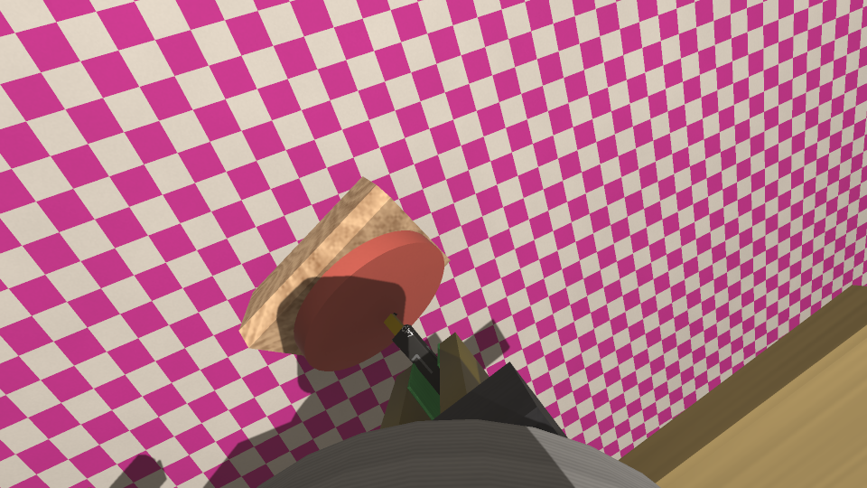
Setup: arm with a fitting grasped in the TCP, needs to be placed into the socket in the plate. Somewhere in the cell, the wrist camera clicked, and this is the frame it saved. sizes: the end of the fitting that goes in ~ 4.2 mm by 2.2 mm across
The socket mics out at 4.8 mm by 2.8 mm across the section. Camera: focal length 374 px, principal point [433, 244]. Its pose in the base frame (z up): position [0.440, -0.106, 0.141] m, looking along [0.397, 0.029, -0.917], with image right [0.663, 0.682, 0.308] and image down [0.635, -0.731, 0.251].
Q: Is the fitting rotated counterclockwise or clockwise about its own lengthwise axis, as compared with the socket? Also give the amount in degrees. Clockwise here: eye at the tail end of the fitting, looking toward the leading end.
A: Unclear from this view: somewhere between 1.0° clockwise and 38.0° counterclockwise. A closer look or another angle would help.
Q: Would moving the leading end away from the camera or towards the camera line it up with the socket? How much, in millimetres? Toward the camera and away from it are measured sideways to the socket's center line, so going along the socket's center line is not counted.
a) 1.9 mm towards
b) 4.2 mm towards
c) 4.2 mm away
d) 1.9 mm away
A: d
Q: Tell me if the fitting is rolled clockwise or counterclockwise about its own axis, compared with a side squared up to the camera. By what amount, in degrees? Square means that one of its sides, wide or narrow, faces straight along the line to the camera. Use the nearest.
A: Unclear from this view: probably between 6.0° counterclockwise and 45.0° counterclockwise. A closer look or another angle would help.
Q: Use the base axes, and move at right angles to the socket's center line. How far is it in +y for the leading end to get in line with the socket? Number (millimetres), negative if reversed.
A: 0.1
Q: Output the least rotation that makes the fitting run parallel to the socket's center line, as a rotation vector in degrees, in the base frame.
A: [0, -1, 0]
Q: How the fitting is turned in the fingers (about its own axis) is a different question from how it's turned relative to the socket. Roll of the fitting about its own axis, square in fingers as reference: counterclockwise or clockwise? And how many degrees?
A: Hard to tell from this view: probably between 5.0° clockwise and 33.0° counterclockwise. A closer look or another angle would help.
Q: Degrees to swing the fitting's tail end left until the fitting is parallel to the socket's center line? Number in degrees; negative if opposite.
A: 0.1
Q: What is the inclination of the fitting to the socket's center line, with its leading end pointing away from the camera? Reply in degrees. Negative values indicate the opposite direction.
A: -0.6
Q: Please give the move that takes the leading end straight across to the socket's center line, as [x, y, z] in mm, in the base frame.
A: [1.6, 0.1, -1.2]
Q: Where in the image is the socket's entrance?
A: [391, 318]
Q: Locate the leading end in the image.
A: [388, 318]
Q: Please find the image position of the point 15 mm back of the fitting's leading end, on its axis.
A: [415, 348]
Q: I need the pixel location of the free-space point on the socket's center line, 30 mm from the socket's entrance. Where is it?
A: [446, 381]
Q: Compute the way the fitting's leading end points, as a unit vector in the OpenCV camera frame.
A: [-0.65, -0.59, 0.47]
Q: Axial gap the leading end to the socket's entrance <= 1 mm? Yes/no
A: Yes
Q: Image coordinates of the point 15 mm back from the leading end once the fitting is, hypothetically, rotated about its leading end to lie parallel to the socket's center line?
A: [415, 348]
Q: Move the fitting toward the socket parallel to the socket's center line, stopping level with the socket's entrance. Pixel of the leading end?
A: [388, 317]
